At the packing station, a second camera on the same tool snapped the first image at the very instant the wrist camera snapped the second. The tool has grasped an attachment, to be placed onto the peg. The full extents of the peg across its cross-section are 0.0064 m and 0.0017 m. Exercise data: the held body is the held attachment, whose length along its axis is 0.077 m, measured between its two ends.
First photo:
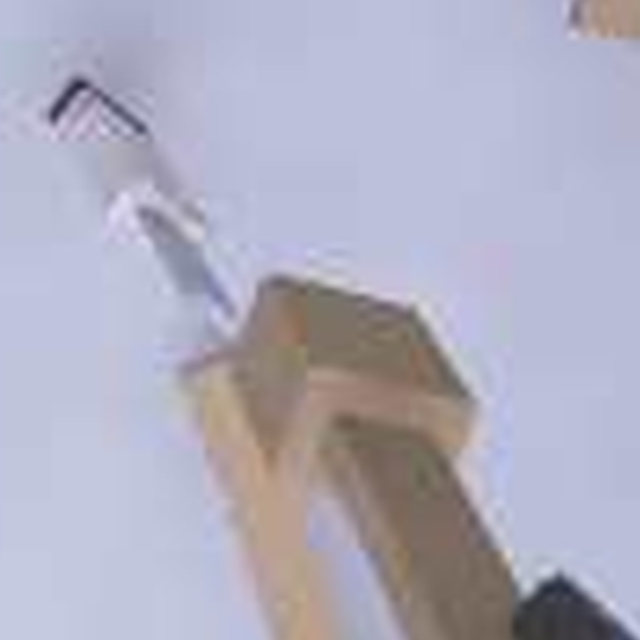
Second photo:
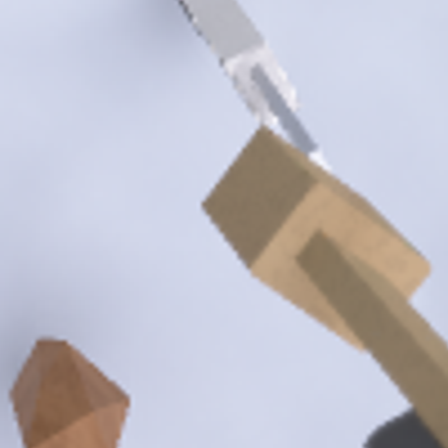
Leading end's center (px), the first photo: [323, 343]
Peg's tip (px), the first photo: [217, 315]
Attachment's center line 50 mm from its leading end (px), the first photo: [458, 603]
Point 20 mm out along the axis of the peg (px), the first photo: [258, 383]
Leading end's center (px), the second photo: [285, 204]
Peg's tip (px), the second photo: [324, 175]
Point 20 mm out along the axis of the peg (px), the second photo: [368, 240]
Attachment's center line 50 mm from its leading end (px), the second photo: [431, 375]
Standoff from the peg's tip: 13 mm
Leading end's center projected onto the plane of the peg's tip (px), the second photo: [260, 163]
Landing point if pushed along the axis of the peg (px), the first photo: [293, 300]
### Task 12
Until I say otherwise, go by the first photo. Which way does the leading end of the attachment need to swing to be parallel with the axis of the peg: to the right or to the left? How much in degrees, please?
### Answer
Left, 0.5 degrees
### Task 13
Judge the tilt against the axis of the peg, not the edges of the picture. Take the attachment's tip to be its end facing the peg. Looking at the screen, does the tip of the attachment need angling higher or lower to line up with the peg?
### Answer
Lower
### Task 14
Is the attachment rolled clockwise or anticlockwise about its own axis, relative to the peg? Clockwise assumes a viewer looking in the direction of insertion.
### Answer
Anticlockwise
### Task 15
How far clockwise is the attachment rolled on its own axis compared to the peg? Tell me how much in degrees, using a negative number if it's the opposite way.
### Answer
-22.9
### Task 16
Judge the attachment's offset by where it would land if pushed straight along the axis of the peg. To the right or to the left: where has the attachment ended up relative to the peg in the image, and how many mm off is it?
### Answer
To the right, 8 mm
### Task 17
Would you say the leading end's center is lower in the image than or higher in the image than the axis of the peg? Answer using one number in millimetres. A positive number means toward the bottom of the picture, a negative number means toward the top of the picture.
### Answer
-2
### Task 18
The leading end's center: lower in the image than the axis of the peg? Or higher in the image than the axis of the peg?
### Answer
Higher
